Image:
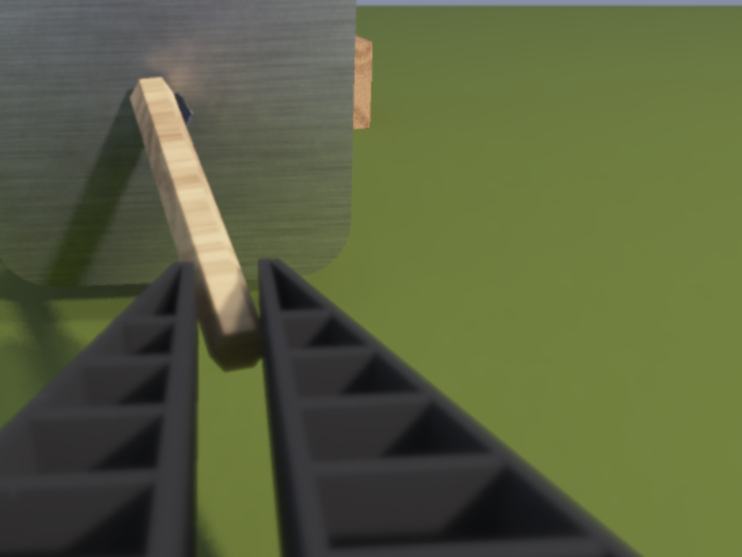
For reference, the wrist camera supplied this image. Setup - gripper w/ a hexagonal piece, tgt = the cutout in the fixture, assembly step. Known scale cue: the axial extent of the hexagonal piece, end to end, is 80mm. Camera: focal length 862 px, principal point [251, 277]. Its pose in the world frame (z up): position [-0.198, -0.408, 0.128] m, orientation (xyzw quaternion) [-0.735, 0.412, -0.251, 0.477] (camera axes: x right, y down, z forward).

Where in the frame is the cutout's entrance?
[167, 115]
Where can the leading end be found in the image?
[151, 95]
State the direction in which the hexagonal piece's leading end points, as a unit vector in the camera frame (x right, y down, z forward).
[-0.25, -0.63, 0.73]
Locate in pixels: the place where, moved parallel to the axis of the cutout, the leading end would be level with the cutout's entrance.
[152, 92]
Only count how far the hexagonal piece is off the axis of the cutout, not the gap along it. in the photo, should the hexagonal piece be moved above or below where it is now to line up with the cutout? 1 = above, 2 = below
2
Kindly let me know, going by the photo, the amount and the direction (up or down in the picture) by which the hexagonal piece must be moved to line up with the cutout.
Down, 5 mm
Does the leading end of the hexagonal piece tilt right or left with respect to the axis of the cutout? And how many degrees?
12.1° left
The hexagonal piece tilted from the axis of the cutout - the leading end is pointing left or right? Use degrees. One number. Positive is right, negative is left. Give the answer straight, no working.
-12.1
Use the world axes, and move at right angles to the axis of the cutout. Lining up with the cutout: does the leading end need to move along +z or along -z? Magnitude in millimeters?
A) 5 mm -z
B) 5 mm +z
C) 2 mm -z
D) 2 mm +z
A
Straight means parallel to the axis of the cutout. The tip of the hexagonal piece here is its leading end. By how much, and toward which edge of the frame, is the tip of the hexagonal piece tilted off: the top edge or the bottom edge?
15.6° toward the top edge
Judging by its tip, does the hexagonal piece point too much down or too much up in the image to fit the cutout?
up
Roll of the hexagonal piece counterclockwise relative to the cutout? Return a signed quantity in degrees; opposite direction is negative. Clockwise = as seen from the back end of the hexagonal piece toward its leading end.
0.0
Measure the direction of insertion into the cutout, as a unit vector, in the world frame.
[0.82, 0.57, 0.00]
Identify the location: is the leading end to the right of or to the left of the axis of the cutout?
left
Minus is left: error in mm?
-3 mm
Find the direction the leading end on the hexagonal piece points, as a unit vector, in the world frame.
[0.66, 0.70, 0.27]
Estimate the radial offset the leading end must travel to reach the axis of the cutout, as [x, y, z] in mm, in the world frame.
[1.7, -2.5, -5.2]
